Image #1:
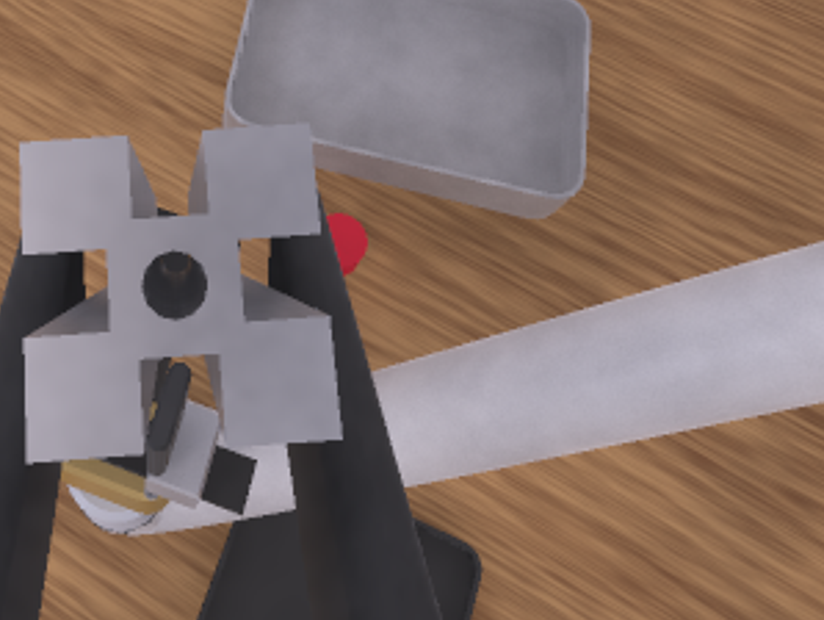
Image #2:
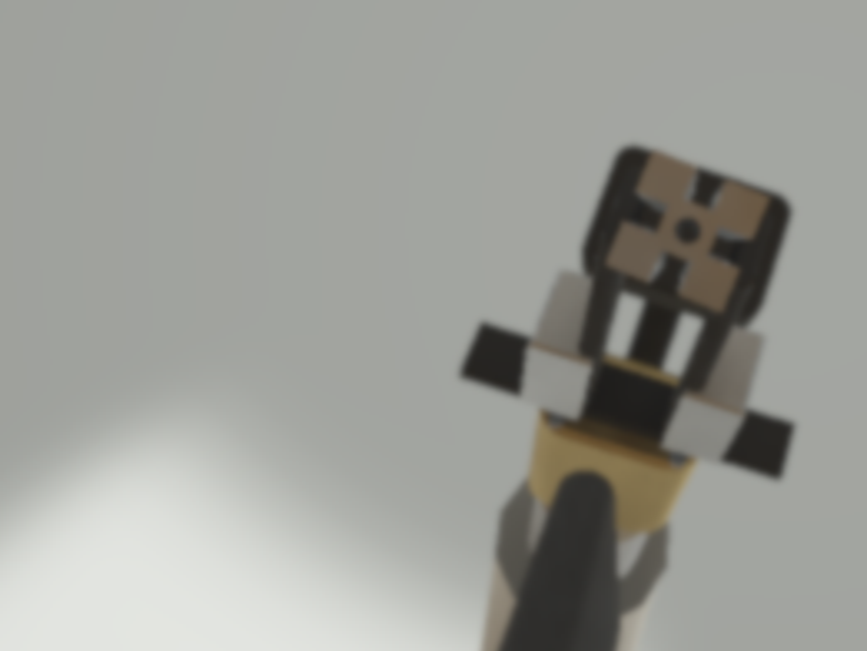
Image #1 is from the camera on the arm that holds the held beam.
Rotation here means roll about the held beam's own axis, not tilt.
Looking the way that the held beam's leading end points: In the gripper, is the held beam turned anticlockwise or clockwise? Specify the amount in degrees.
Anticlockwise, 4°
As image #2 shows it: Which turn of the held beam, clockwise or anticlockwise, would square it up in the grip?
Anticlockwise
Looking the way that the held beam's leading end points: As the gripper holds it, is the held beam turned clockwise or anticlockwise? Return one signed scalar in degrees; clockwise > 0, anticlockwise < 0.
-4
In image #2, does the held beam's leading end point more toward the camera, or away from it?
Toward
